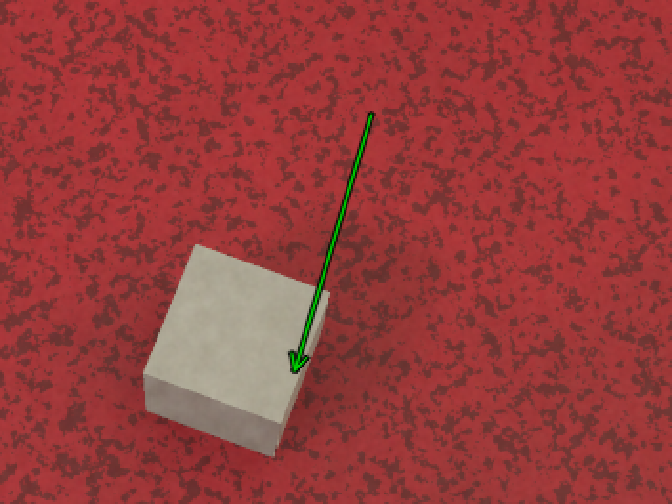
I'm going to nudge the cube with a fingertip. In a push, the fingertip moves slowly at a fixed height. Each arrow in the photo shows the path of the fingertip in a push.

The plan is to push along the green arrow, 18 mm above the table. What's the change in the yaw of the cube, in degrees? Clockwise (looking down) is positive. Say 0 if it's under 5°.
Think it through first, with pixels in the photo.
The push goes from [371, 114] to [294, 370].
In the photo, it goes mostly down.
The center of mass is at [235, 353]. Projected to the push's height, it's at [236, 343].
The push's line passes right of the center of mass.
Pushing down, right of the center of mass, turns it clockwise.
Answer: 52
